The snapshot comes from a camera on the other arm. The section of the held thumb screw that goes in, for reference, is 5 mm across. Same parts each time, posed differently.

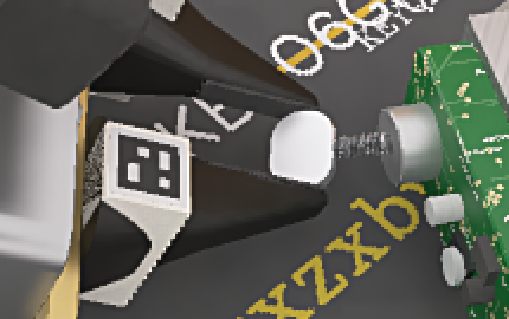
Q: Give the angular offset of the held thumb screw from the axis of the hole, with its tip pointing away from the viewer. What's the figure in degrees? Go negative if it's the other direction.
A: -25
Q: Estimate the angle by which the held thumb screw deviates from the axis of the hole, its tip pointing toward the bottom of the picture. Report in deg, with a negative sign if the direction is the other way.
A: +3
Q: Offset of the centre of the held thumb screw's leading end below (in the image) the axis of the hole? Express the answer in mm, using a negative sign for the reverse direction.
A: -1.0
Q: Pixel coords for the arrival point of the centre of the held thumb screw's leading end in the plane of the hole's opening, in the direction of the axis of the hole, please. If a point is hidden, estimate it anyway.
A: (390, 142)

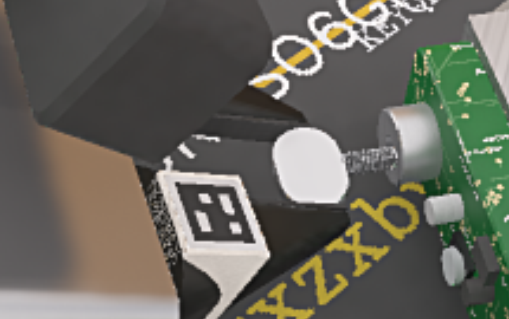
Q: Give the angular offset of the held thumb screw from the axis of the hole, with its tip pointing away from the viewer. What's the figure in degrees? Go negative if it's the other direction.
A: 0
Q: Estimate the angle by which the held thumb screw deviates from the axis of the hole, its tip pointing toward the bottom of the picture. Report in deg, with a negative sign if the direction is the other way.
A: 0
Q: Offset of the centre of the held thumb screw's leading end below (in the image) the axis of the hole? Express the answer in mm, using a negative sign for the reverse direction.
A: +2.3
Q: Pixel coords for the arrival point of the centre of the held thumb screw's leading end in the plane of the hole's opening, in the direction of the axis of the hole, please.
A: (401, 155)

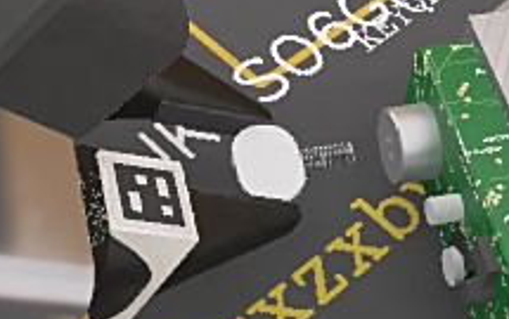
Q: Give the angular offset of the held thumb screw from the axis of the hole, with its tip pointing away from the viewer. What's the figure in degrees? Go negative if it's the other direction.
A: 0
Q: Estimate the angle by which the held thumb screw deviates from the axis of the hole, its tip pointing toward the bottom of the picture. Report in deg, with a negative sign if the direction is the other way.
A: 0
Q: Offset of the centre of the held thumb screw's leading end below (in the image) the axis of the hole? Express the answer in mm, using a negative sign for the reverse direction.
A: 0.0
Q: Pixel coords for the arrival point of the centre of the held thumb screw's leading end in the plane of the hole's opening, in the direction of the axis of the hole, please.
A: (389, 147)

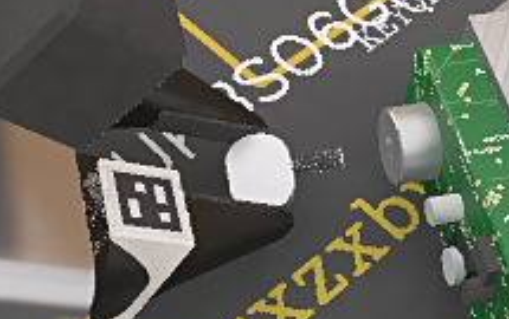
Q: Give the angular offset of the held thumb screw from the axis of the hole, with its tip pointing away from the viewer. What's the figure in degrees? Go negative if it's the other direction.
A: -10
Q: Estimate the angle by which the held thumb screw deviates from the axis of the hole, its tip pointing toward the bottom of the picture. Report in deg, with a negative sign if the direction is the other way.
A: -2
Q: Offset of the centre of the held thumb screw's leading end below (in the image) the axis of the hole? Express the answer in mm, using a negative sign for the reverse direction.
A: +0.8
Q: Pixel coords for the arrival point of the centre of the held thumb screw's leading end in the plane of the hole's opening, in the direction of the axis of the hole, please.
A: (381, 152)

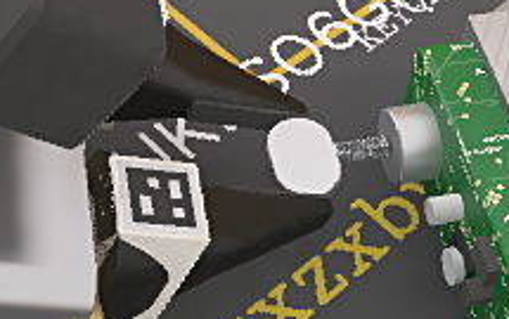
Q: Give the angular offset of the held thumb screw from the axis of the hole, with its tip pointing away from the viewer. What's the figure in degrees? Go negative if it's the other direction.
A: 0
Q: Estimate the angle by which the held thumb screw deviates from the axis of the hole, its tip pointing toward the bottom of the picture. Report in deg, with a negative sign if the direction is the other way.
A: 0
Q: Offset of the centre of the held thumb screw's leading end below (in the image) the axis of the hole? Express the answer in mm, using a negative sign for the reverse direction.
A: -0.2
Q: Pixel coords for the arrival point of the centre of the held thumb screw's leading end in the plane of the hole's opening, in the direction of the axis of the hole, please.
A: (389, 146)

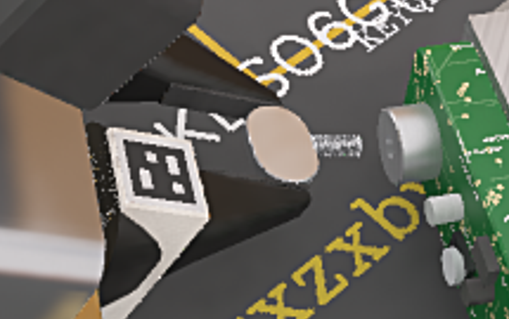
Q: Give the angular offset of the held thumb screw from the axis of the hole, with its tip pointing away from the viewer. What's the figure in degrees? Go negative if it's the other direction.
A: +14
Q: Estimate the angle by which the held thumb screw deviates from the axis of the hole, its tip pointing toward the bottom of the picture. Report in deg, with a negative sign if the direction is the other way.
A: +7
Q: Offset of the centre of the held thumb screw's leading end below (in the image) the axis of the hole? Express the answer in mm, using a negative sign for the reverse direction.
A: -1.3
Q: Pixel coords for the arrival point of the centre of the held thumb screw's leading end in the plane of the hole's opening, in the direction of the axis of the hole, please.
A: (387, 141)

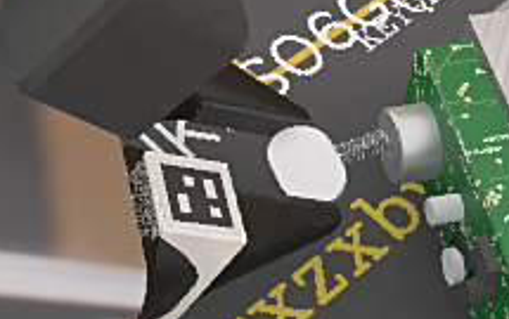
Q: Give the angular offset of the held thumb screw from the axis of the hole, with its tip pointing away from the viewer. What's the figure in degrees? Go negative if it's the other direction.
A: +1
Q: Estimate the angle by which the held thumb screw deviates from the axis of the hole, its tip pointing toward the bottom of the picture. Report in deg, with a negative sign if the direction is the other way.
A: -10
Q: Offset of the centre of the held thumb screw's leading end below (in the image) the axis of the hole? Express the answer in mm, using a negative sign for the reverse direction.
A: -1.7
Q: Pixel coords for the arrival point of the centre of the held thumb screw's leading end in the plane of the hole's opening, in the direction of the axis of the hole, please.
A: (391, 138)

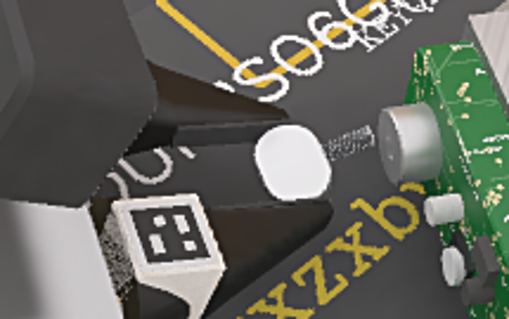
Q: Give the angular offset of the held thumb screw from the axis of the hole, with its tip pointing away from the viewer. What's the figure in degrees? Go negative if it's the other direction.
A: -5
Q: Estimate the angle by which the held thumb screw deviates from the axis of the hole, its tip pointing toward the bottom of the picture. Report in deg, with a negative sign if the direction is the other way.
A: -12
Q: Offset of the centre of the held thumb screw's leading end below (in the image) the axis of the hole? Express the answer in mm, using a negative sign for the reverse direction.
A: -3.0
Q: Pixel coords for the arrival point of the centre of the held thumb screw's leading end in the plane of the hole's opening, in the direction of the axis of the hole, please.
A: (385, 133)
